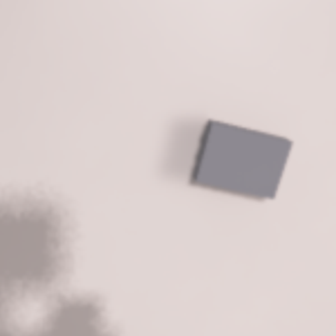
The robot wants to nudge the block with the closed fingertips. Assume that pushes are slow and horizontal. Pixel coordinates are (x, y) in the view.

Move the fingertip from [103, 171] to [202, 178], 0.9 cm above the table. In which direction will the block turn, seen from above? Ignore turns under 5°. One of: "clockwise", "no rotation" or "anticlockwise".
anticlockwise
